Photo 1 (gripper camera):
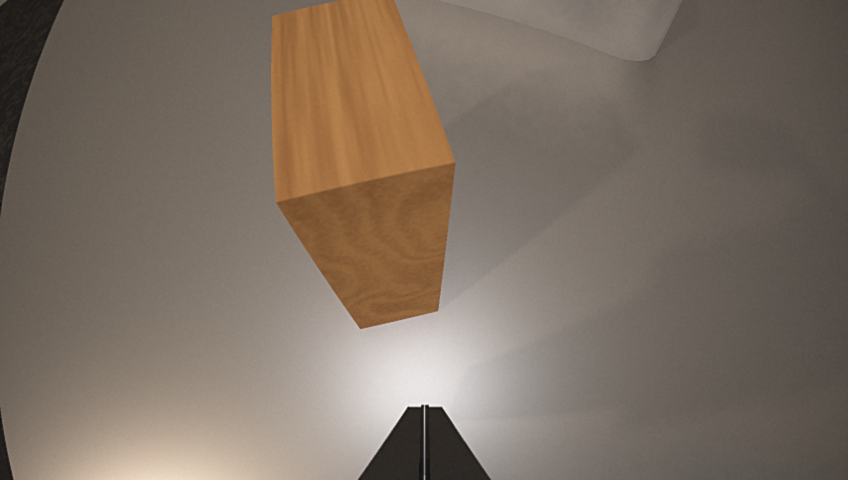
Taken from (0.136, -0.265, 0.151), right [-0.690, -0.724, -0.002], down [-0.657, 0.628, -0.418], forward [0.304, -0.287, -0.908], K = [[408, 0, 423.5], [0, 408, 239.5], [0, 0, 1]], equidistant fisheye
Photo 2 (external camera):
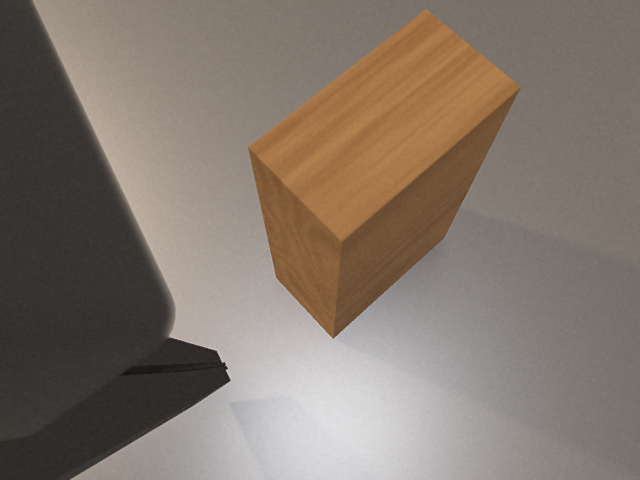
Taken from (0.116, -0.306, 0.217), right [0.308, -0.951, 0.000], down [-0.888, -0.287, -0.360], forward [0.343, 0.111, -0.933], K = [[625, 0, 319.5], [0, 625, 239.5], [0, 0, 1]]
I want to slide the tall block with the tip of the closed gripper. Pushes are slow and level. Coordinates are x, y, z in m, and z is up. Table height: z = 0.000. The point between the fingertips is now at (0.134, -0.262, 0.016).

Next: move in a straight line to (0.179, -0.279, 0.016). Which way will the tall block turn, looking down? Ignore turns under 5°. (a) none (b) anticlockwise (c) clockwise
c

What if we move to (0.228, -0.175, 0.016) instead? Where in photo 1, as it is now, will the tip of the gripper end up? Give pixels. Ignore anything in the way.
(107, 370)
